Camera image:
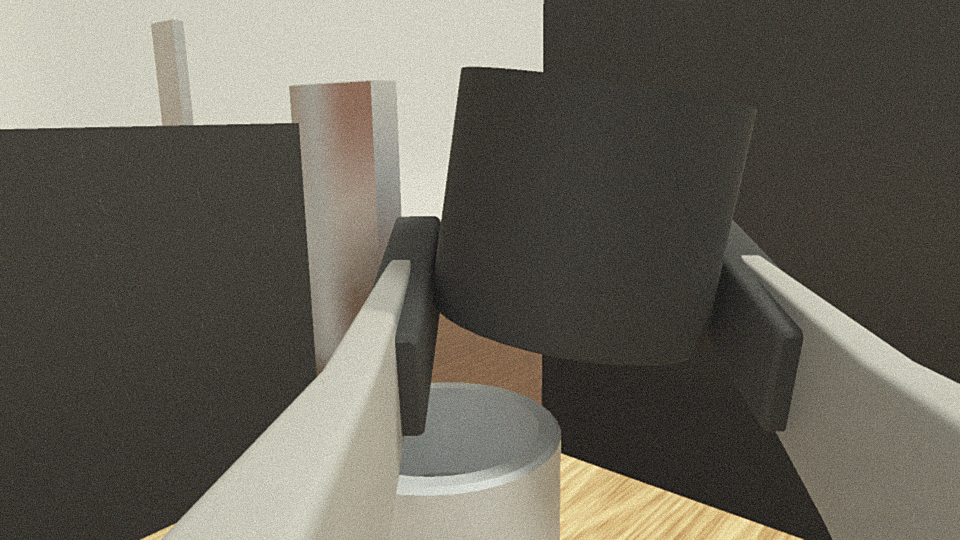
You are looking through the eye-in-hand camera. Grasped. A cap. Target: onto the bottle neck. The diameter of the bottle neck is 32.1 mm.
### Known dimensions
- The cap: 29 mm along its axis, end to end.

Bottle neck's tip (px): [438, 426]
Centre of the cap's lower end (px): [565, 315]
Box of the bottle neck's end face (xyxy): [319, 382, 555, 487]
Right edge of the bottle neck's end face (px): [555, 425]
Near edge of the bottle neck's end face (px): [426, 487]
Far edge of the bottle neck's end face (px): [447, 382]
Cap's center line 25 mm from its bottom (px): [598, 125]
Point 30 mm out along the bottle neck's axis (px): [431, 198]
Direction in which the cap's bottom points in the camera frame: [-0.14, 0.97, 0.22]
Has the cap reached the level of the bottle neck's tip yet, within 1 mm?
No
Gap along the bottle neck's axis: 13.8 mm
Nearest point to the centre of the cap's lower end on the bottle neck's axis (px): [435, 325]
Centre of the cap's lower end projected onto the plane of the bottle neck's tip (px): [564, 412]
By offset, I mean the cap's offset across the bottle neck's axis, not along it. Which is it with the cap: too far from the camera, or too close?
Too far from the camera, 4.1 mm.
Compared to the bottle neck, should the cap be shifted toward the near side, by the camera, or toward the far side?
Toward the near side, 4.1 mm.
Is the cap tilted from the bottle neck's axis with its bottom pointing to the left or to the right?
Left
